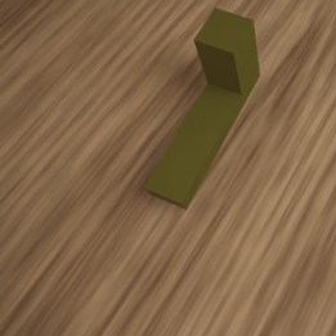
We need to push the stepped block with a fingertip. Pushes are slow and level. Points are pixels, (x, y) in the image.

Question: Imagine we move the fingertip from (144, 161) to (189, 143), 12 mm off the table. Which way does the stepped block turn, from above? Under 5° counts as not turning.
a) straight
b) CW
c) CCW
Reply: c
